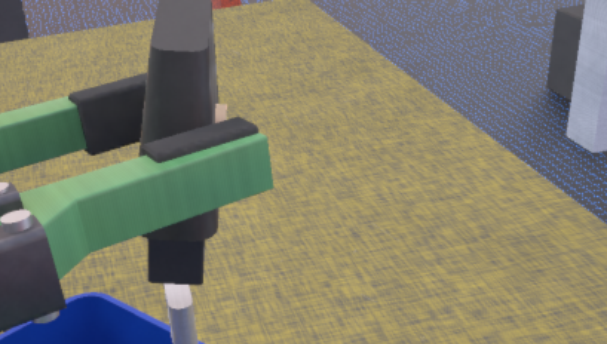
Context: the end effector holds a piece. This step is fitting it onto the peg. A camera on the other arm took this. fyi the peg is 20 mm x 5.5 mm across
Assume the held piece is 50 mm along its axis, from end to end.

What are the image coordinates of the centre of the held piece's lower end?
(178, 248)
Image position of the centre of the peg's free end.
(176, 286)
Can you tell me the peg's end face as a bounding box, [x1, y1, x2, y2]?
[162, 265, 192, 308]
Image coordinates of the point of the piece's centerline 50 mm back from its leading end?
(182, 23)
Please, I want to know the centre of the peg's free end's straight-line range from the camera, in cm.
20.0 cm
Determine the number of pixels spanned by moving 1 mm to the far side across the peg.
2.2
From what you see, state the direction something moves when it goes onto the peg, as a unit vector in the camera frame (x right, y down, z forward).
[0.10, 0.81, 0.58]
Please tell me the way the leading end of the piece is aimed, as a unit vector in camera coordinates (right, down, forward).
[-0.04, 0.73, 0.68]
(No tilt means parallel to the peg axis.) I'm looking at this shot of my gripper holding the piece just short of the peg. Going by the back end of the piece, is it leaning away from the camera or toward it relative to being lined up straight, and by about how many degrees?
Toward the camera, 8.3°
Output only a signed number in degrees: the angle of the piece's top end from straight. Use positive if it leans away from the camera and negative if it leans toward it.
-8.3
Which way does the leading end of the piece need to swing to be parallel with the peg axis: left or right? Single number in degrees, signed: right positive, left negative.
+7.1
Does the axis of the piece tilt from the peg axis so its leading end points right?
No
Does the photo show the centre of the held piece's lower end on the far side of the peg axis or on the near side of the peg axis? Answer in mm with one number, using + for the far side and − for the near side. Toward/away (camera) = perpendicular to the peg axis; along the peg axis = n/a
-2.6
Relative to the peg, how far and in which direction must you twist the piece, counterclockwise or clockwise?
Twist it 10.3° counterclockwise.
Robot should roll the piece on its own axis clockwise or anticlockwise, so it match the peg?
anticlockwise
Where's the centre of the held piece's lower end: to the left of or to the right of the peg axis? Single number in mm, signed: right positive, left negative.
+1.6
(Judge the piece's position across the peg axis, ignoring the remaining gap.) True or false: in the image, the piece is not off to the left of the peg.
True
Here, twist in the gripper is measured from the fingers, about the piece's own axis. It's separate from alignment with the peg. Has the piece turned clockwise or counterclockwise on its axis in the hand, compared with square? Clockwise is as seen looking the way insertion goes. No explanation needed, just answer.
Clockwise
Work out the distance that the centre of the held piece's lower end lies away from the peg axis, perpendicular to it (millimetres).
3.1 mm
